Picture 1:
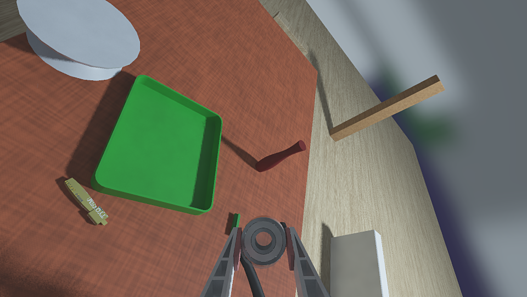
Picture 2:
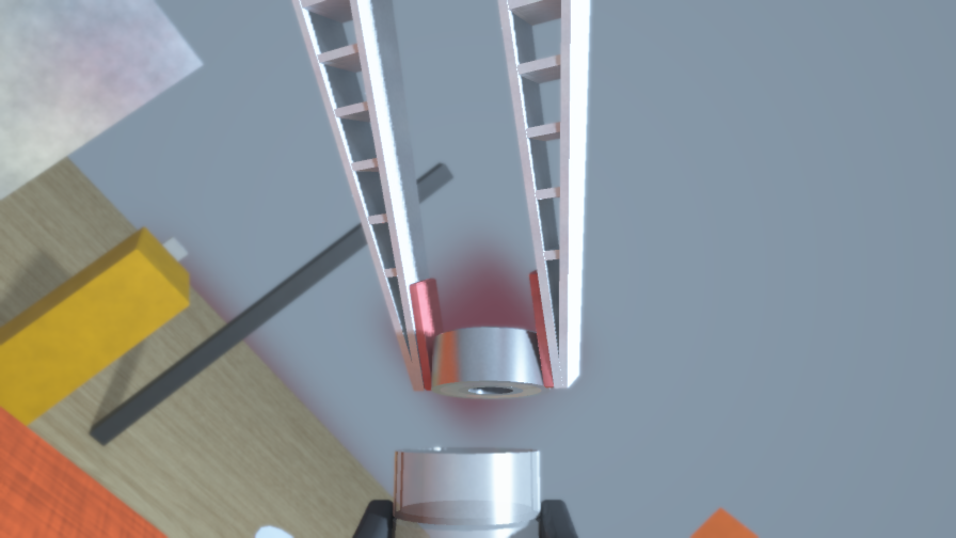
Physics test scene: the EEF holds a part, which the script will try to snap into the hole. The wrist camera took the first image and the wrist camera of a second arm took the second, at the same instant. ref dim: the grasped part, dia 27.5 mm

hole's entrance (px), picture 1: (261, 245)
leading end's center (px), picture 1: (264, 237)
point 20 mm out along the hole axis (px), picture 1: (261, 256)
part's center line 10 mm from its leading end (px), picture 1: (263, 240)
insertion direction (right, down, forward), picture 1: [0.00, 0.08, 1.00]
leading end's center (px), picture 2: (490, 390)
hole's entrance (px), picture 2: (467, 450)
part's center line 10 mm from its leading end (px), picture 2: (490, 348)
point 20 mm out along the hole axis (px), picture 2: (467, 356)
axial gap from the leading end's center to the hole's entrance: 12.9 mm
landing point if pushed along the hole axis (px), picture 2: (490, 448)
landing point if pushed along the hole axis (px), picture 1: (263, 231)
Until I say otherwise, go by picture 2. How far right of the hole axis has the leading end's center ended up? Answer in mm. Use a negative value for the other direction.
5.2
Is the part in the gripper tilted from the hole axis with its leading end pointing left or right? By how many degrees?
0°
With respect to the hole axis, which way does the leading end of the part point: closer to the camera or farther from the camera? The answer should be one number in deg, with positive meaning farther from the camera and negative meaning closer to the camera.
-6
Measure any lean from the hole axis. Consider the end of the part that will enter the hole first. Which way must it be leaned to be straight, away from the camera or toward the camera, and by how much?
Away from the camera, 6°
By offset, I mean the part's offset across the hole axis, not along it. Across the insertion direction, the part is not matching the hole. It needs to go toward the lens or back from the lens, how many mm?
Toward the lens, 8.0 mm.
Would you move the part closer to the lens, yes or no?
Yes
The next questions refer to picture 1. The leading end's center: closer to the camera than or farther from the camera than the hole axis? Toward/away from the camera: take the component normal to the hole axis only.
closer
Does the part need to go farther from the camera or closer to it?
Farther from the camera, by 9.5 mm.
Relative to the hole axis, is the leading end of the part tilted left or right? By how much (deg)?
right, 2°
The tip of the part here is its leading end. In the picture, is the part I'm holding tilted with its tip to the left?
No
